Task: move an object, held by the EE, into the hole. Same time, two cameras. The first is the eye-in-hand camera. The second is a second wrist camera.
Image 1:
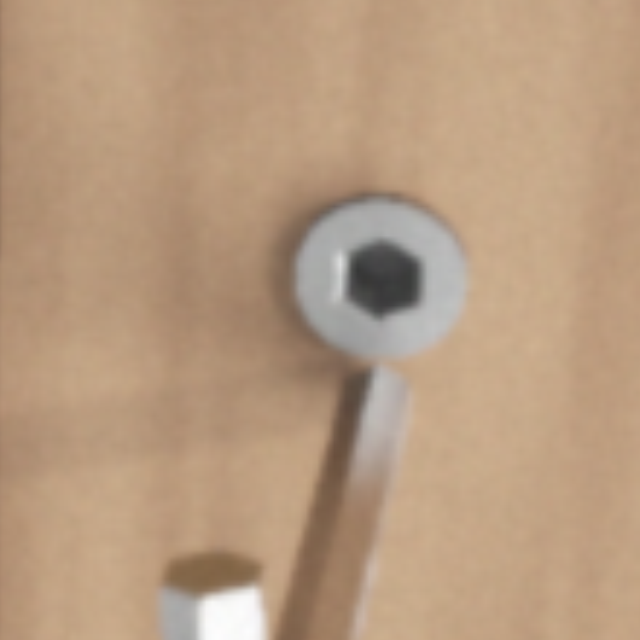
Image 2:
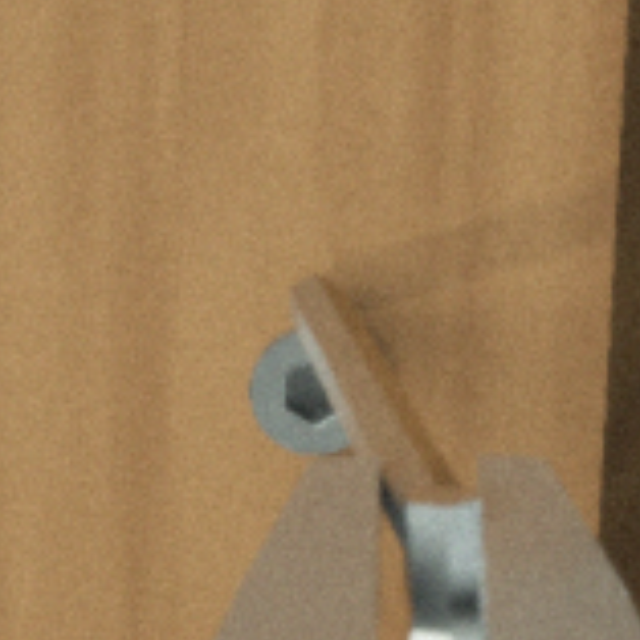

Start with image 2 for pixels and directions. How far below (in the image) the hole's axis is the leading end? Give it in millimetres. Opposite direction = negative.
-7
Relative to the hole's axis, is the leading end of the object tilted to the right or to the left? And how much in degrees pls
0 deg
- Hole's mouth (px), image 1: (380, 281)
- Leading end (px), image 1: (378, 395)
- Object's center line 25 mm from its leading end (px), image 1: (323, 614)
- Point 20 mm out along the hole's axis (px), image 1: (337, 443)
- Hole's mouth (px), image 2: (315, 392)
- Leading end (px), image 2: (314, 300)
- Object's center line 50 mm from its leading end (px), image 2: (418, 492)
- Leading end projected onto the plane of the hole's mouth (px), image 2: (314, 300)
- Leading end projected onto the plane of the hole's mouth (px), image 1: (378, 394)
